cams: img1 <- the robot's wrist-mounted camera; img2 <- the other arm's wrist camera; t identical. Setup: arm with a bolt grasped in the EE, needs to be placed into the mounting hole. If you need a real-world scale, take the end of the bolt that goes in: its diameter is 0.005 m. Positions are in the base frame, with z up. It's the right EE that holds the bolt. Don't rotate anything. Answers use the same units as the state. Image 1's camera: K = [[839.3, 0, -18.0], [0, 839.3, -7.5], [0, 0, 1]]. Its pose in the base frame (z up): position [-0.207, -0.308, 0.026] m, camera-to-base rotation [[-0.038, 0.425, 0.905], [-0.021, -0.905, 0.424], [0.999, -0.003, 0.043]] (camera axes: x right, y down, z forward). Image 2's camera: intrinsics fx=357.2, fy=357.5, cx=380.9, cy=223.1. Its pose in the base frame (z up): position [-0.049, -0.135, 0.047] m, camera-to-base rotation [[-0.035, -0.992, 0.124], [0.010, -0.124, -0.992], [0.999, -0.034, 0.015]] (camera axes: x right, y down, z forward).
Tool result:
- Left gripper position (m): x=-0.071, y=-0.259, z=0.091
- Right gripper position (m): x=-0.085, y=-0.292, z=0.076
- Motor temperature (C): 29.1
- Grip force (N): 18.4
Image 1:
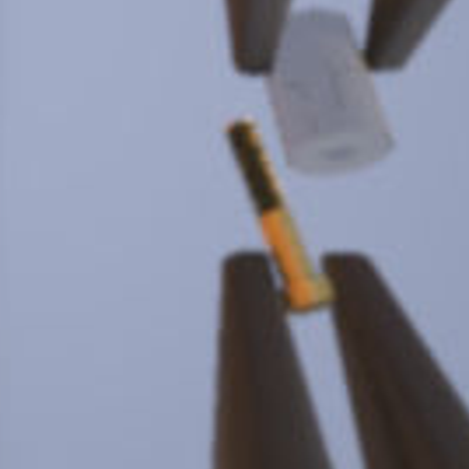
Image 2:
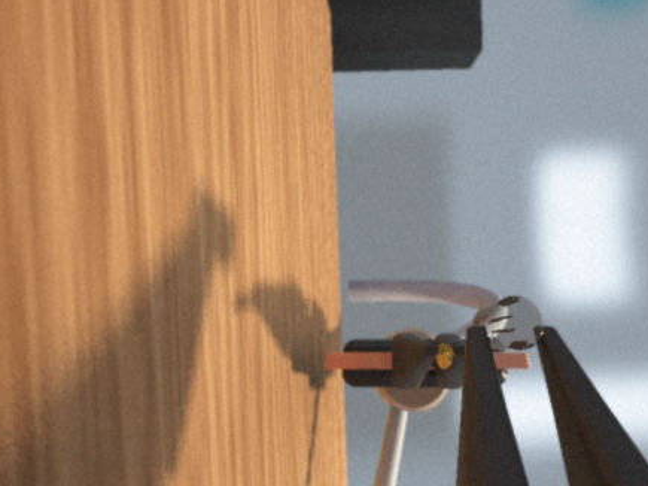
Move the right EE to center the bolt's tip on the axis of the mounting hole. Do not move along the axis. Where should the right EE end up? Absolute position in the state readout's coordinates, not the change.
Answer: x=-0.073, y=-0.294, z=0.097
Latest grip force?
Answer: 18.4 N
